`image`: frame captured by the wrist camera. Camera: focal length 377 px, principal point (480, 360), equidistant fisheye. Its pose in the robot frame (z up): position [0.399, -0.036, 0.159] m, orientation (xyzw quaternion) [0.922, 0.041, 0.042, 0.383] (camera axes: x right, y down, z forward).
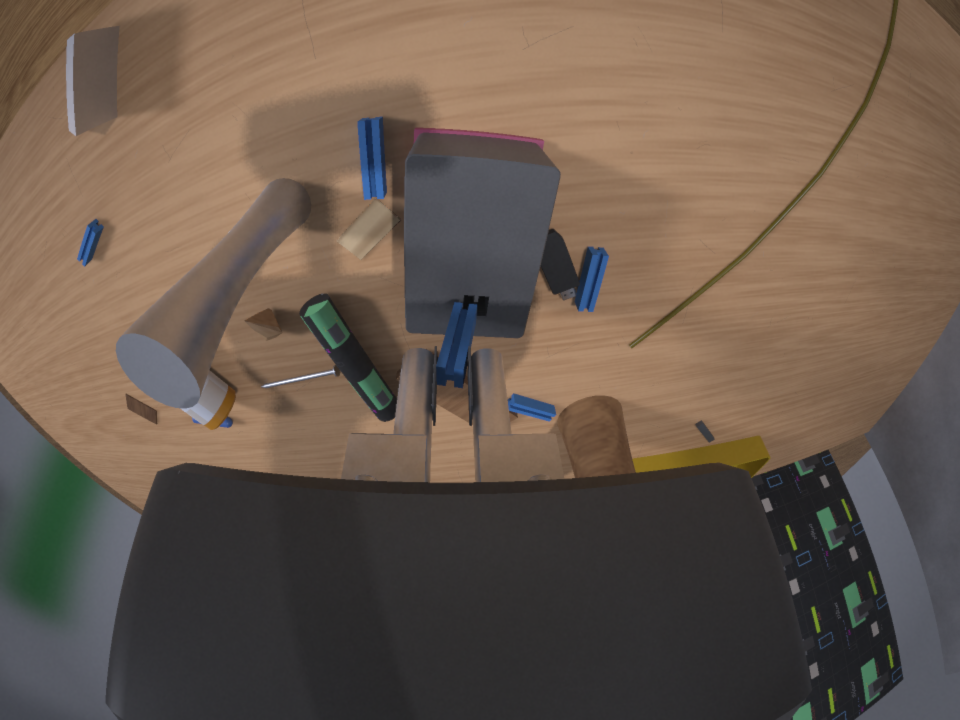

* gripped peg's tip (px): (465, 312)
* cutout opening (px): (475, 305)
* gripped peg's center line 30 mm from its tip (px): (451, 368)
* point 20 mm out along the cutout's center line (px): (477, 340)
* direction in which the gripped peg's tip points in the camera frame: [0.12, -0.69, 0.71]
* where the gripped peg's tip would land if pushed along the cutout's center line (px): (465, 305)
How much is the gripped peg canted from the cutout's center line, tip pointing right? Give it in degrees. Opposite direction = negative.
9
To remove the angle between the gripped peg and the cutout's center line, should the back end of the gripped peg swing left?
no
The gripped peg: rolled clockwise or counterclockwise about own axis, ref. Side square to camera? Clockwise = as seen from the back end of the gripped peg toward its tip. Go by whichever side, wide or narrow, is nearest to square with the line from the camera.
counterclockwise
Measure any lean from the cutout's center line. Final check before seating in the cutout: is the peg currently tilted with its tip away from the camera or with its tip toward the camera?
It is tilted with its tip 2° away from the camera.
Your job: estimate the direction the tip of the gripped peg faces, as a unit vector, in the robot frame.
[0.16, -0.01, -0.99]
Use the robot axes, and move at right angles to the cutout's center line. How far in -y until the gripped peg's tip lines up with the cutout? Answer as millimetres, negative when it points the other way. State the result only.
-0.2
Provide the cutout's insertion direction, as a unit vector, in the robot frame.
[0.00, 0.00, -1.00]
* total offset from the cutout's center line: 3.9 mm
